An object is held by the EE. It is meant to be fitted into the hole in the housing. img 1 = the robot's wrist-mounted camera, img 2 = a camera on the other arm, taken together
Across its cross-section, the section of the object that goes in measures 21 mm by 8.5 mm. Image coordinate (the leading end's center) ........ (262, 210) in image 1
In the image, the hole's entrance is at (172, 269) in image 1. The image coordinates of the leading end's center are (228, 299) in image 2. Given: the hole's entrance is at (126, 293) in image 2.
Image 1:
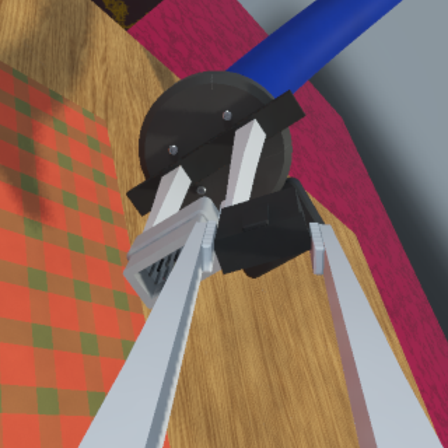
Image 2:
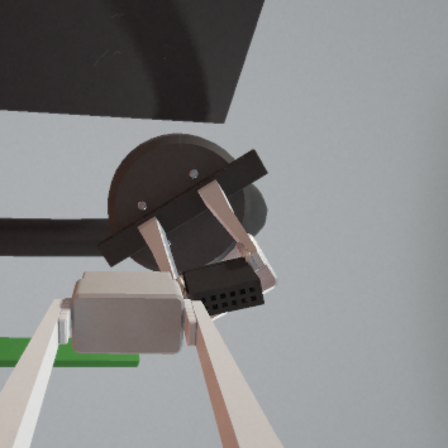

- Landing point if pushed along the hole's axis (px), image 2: (228, 299)

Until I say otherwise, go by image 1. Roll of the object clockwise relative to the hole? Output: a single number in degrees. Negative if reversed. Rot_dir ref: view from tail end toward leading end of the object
14

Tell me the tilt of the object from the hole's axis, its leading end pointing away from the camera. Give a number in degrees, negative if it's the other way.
0
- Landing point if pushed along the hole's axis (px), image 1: (262, 210)
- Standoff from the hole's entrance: 0.2 mm
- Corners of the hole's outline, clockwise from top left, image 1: (133, 275), (195, 238), (212, 264), (151, 299)
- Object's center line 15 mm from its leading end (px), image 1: (262, 231)
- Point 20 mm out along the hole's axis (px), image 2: (126, 272)

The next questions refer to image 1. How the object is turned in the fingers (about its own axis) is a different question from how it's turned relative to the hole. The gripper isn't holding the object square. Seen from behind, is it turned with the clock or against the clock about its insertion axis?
It's turned against the clock.

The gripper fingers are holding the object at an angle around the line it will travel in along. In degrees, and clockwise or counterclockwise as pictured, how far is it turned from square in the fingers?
19 degrees, counterclockwise

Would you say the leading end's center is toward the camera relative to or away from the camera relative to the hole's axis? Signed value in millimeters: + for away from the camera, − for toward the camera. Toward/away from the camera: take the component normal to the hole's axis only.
-23.1
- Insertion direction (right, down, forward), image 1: [0.08, -0.26, 0.96]
